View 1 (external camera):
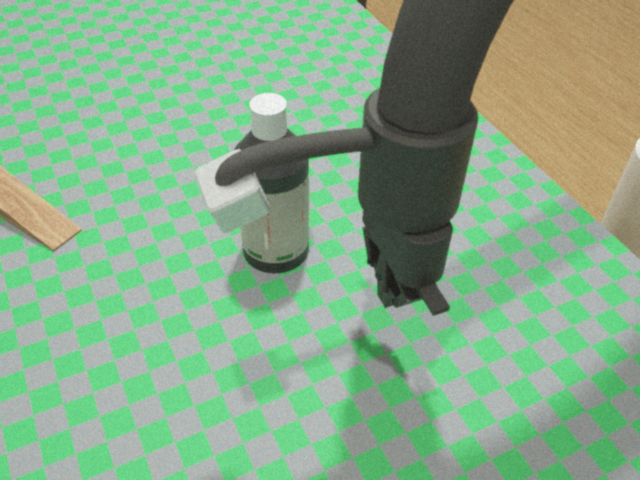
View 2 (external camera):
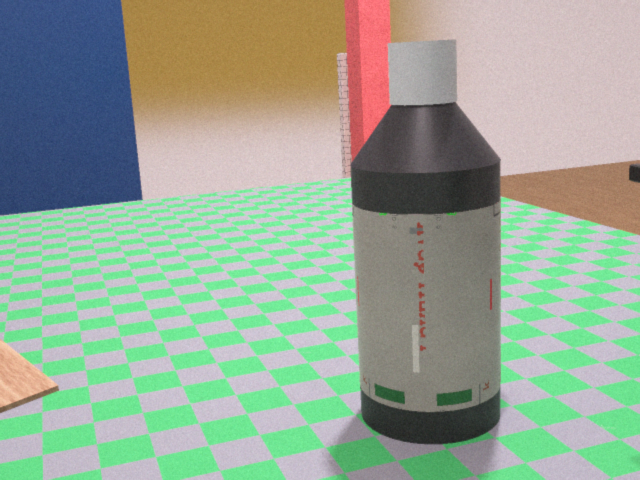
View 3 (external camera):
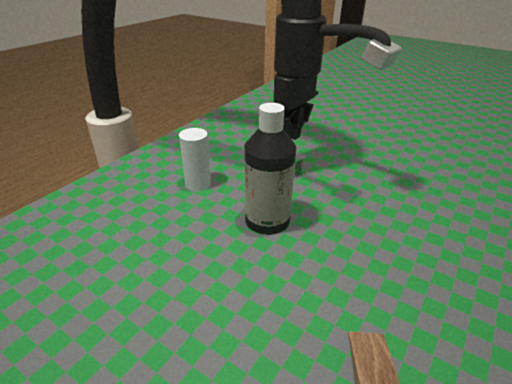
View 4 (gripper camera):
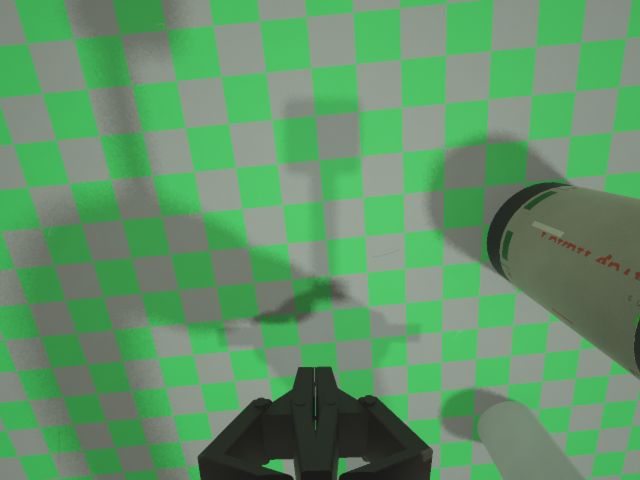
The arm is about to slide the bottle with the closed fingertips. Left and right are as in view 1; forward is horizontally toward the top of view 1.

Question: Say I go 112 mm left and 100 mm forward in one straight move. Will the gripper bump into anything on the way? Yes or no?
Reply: Yes
